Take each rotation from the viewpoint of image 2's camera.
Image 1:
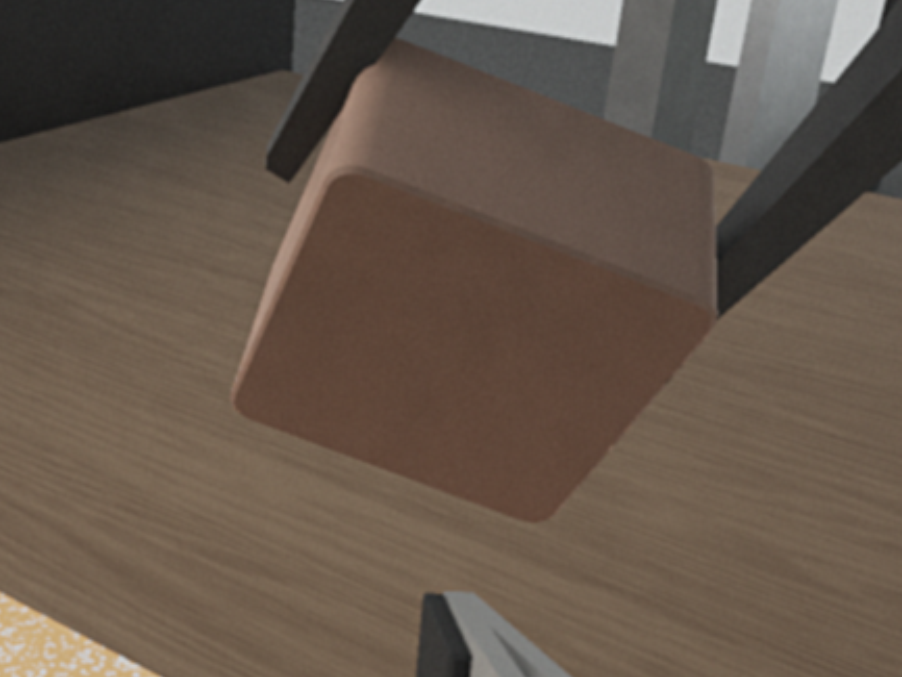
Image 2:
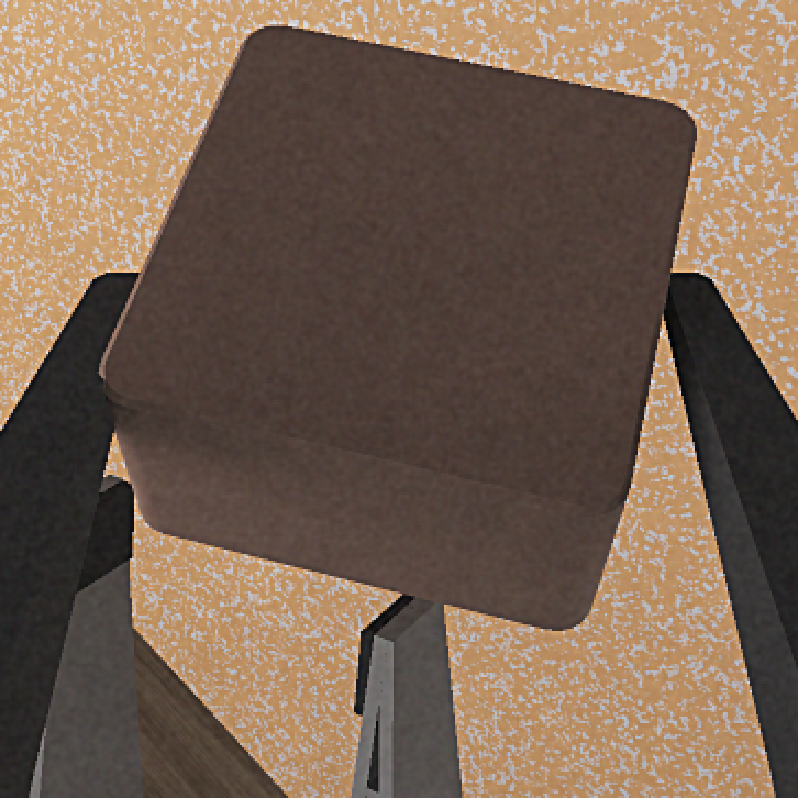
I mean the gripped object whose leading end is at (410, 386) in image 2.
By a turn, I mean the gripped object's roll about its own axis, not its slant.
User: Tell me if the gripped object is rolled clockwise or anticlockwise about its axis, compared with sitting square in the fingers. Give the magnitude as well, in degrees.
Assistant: clockwise, 14.5°
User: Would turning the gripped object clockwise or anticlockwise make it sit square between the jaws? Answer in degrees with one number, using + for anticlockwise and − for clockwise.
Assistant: 14.5
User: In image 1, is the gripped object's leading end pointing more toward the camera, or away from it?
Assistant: toward
